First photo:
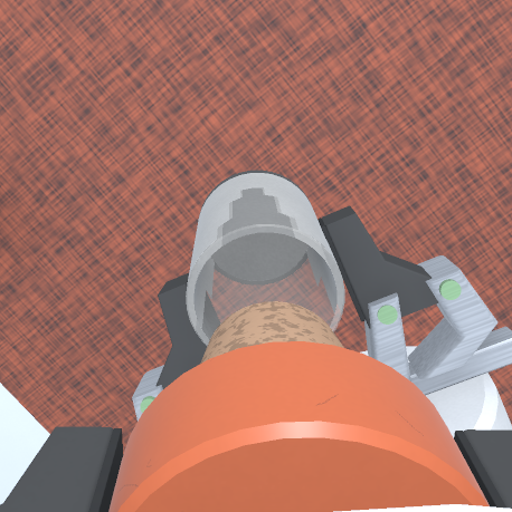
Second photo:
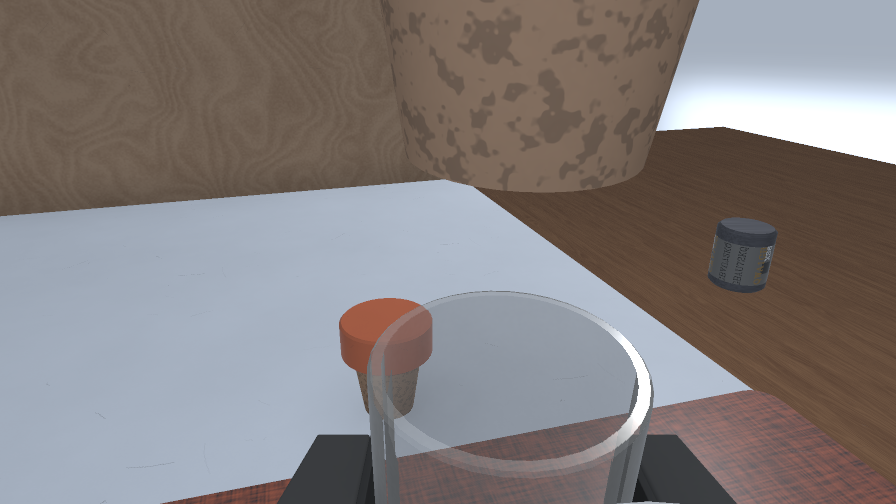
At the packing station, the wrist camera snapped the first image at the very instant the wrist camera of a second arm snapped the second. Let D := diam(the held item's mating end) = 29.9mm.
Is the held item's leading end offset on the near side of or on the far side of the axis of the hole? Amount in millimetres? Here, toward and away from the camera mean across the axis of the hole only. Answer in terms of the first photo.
0 mm
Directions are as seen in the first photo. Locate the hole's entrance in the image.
[265, 300]
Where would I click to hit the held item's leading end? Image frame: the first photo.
[273, 363]
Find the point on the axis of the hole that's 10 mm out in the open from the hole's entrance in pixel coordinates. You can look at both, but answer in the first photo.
[267, 321]
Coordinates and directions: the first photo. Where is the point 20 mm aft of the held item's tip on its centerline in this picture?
[281, 437]
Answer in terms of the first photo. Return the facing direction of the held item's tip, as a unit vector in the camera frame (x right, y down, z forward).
[0.01, -0.30, 0.96]
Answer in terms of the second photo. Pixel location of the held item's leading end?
[522, 150]
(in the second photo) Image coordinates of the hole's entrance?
[507, 361]
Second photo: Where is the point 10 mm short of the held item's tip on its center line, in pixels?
[529, 45]
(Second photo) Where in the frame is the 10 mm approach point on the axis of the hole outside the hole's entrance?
[512, 289]
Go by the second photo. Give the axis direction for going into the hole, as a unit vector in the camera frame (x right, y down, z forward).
[-0.01, 0.90, 0.44]
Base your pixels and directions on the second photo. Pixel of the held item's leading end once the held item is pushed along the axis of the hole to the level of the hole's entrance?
[507, 360]
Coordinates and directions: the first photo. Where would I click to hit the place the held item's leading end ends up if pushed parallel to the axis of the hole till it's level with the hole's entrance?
[265, 299]
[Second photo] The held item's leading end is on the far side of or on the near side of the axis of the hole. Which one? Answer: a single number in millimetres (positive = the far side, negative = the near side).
0
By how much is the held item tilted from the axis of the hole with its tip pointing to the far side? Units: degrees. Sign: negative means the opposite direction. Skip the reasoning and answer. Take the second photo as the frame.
0
